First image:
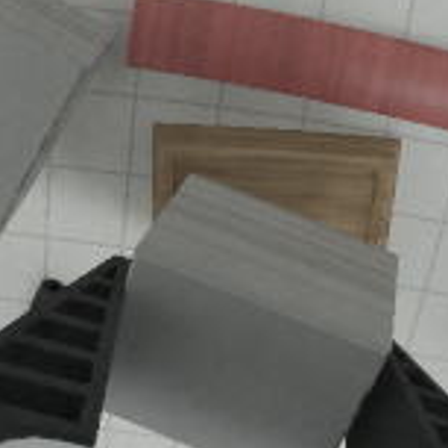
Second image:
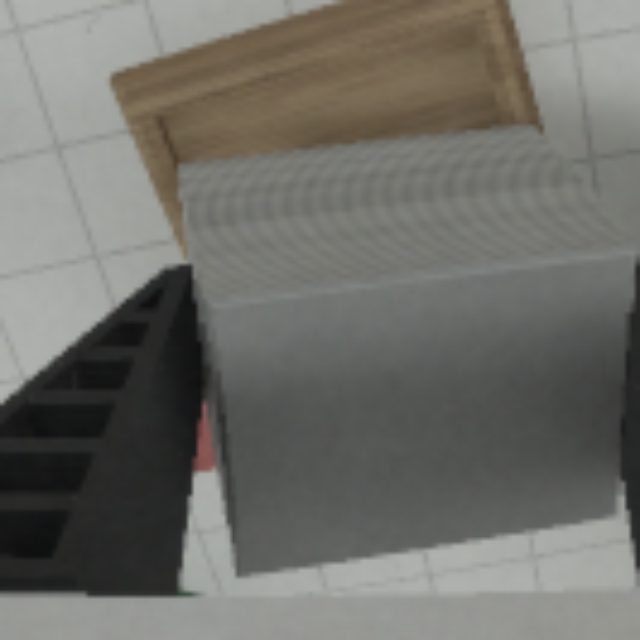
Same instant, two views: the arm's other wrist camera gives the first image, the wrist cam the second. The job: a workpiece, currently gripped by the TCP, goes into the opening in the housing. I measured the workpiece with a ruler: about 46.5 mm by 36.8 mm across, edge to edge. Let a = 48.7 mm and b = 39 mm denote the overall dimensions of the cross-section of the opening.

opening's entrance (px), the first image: (271, 241)
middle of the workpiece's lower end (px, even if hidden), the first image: (267, 283)
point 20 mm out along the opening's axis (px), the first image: (272, 279)
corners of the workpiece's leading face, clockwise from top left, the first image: (194, 176), (393, 255), (332, 381), (152, 309)
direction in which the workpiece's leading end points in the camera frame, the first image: [0.26, -0.53, 0.81]
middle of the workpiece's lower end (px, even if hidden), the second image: (363, 268)
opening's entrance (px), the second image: (351, 188)
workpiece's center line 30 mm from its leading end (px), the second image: (414, 382)
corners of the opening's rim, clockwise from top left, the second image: (152, 122), (474, 25), (539, 254), (242, 334)
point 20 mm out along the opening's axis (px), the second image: (353, 254)
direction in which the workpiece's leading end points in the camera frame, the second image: [-0.16, -0.49, 0.86]
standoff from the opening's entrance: 23 mm
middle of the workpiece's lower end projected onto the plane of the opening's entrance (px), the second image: (360, 190)
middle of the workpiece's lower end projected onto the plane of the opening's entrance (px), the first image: (266, 238)
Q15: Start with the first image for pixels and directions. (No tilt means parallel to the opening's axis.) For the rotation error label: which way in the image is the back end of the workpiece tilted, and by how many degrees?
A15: Left, 11°
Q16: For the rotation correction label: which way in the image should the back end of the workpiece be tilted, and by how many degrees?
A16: Right, 11°
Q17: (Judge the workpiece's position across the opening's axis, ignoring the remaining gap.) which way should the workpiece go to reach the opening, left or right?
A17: right
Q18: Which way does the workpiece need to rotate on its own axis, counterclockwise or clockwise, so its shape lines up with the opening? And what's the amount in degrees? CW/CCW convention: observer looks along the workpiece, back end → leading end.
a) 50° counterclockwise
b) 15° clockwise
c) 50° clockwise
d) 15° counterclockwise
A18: d
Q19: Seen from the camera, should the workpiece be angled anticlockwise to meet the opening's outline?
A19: Yes
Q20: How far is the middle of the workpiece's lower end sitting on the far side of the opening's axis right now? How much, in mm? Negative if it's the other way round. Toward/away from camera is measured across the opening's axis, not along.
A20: -1
